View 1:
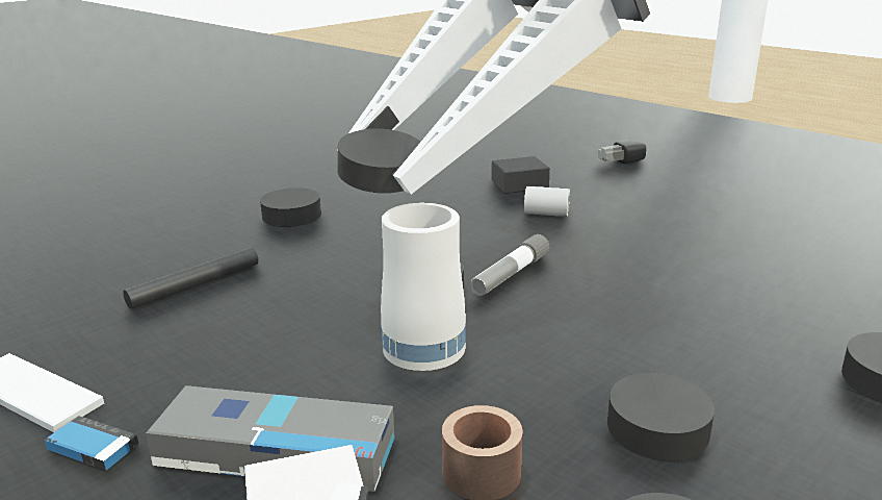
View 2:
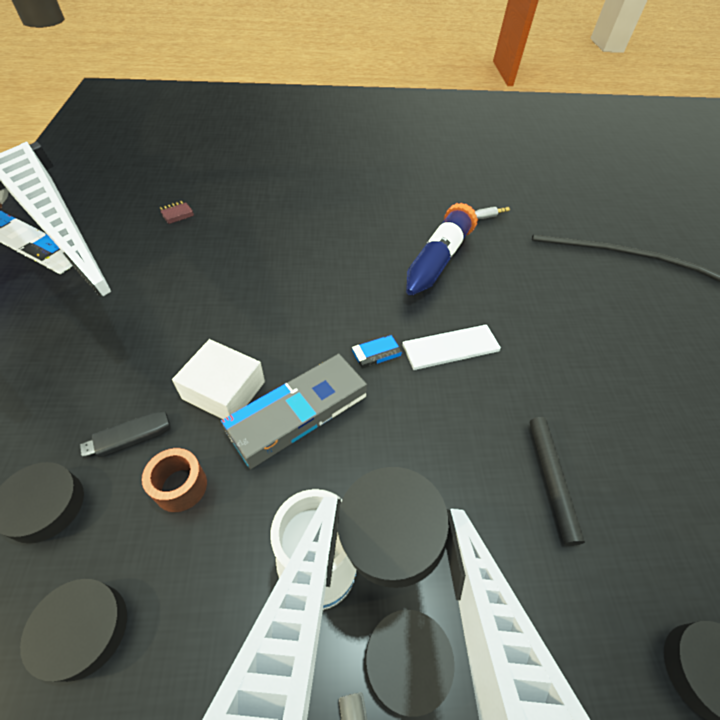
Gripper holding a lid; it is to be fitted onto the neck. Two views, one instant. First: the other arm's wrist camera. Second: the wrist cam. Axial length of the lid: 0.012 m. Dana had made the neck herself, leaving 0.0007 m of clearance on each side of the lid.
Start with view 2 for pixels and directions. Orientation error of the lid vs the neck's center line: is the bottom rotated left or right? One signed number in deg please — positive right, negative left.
11
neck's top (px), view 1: [420, 216]
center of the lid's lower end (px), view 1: [380, 172]
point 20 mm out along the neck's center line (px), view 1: [418, 169]
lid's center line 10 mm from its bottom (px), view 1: [381, 151]
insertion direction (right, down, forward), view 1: [0.02, 0.91, 0.42]
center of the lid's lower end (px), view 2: [394, 530]
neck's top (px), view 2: [313, 530]
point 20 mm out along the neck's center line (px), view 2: [311, 512]
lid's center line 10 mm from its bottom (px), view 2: [392, 520]
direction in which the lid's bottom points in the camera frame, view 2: [0.13, 0.61, 0.78]
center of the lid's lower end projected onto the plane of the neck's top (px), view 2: [391, 538]
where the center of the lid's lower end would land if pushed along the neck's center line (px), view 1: [381, 196]
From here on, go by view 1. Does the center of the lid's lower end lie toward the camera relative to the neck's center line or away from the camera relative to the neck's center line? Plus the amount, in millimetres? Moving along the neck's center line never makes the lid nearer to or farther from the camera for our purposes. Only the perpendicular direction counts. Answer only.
24 mm away
